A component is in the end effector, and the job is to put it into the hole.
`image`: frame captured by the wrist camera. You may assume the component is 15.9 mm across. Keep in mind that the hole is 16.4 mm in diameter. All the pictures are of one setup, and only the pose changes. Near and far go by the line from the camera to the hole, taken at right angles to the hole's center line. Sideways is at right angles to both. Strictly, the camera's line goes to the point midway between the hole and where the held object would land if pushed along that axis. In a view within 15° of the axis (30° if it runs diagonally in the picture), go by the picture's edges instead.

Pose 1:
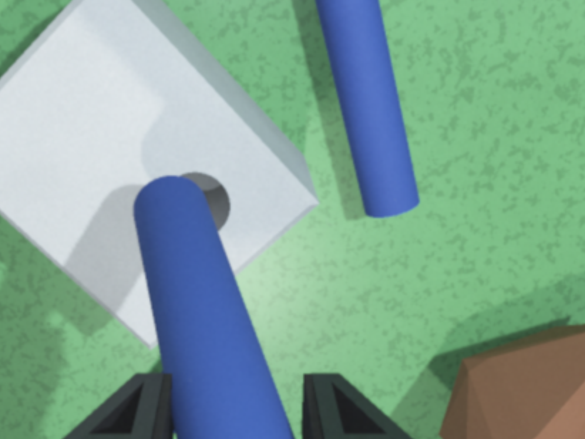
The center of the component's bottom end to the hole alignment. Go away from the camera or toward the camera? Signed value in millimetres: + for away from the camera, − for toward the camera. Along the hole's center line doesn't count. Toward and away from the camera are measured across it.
3.4
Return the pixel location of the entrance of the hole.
(195, 206)
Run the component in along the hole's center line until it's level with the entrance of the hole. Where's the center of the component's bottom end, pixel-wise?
(176, 187)
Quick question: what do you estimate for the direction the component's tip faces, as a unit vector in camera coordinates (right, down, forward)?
[-0.20, -0.54, 0.82]

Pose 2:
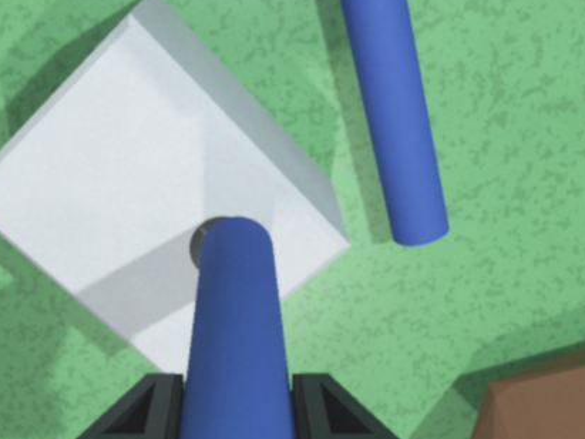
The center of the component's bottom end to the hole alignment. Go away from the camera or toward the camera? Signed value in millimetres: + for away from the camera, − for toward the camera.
3.1
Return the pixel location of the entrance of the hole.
(224, 249)
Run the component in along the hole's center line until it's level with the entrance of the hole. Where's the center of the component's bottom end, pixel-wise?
(237, 237)
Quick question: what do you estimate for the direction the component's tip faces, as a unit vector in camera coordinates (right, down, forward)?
[0.00, -0.41, 0.91]

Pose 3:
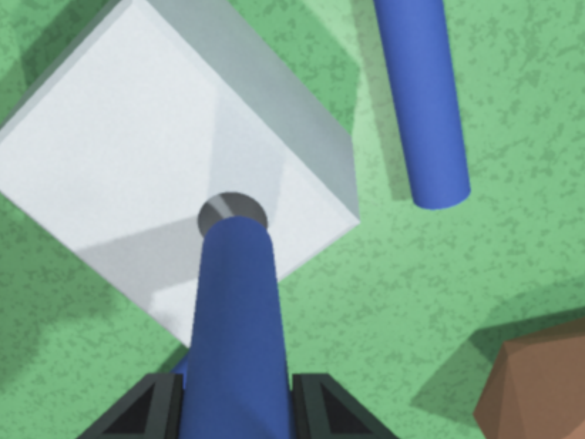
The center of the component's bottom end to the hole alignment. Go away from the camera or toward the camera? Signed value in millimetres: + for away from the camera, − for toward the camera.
-0.7
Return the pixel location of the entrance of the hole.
(232, 223)
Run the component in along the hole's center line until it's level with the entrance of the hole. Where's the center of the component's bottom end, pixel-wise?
(240, 227)
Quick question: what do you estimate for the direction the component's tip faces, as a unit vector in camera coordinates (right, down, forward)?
[0.00, -0.41, 0.91]

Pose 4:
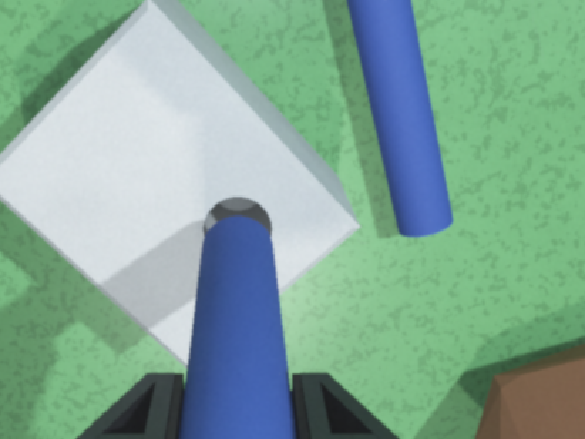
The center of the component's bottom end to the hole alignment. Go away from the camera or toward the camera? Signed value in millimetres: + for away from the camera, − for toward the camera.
0.0
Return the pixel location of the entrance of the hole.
(237, 230)
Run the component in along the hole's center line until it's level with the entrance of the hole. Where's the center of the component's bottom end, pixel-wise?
(237, 230)
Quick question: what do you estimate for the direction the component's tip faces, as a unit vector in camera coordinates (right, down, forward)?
[0.00, -0.41, 0.91]

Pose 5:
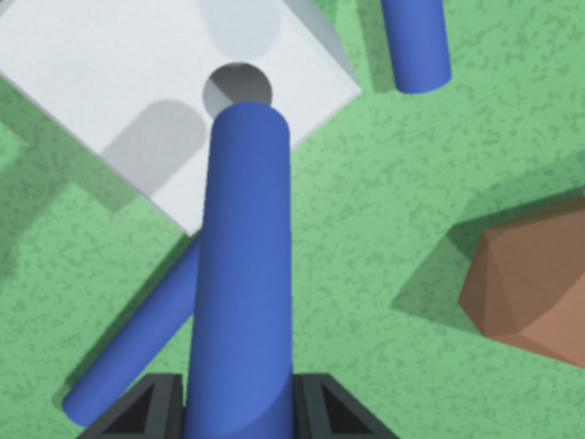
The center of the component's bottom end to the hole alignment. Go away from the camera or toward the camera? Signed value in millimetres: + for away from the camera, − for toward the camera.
3.8
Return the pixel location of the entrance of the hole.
(237, 96)
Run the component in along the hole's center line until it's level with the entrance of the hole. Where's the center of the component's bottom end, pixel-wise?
(243, 79)
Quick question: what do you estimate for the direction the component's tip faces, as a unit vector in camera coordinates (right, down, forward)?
[0.04, -0.77, 0.64]

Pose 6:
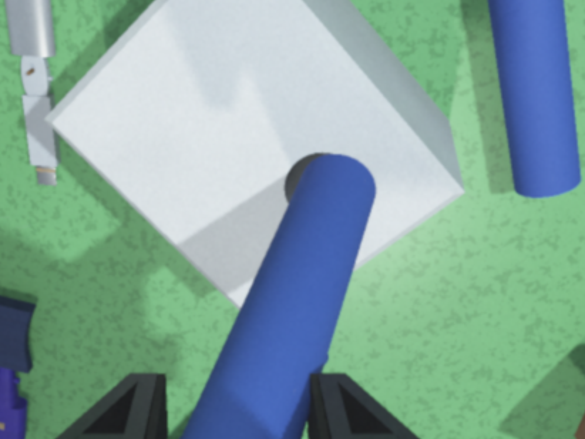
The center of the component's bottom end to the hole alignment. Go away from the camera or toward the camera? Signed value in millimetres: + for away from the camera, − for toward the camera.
1.6
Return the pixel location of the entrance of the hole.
(322, 189)
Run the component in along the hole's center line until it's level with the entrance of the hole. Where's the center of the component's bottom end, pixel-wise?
(338, 184)
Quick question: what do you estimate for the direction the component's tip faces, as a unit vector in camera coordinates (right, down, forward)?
[0.29, -0.61, 0.74]

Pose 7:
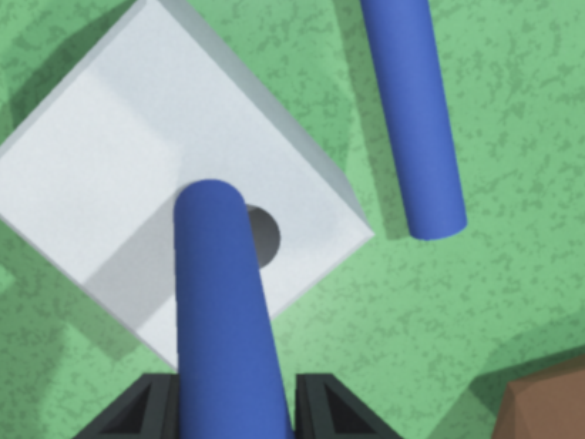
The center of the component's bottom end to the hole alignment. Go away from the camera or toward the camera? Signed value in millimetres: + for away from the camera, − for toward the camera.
6.9
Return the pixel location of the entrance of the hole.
(243, 239)
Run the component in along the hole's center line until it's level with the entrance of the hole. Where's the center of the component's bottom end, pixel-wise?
(210, 209)
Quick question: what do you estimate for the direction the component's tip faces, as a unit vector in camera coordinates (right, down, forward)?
[-0.08, -0.53, 0.84]

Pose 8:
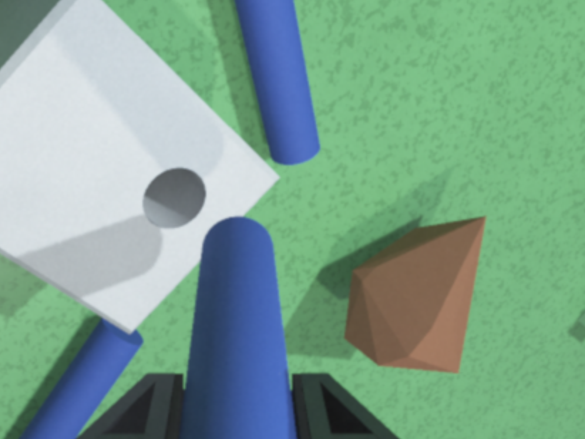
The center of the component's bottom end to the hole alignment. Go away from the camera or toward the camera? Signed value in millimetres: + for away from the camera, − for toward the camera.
-3.6
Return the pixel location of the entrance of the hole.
(174, 198)
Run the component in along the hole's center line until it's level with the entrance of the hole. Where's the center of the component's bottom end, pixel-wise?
(195, 198)
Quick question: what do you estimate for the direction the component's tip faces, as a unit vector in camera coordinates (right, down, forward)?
[0.00, -0.41, 0.91]
